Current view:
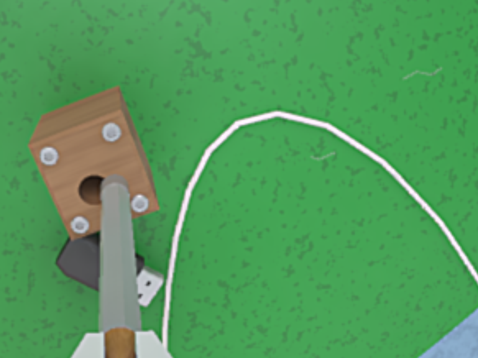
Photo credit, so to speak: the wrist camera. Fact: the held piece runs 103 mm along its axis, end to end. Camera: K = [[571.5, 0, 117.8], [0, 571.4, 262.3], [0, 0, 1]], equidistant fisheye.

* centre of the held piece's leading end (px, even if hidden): (114, 186)
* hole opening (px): (94, 190)
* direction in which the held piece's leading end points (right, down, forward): [-0.02, -0.47, 0.88]
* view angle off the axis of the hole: 21°
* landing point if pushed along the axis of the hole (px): (114, 185)
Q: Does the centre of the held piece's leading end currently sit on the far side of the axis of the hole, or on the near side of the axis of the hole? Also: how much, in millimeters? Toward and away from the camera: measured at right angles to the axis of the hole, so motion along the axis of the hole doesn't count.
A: near side, 1.9 mm
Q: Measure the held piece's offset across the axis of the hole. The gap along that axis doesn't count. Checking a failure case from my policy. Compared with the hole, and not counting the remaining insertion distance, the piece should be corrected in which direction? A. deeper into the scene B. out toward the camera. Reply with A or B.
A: A
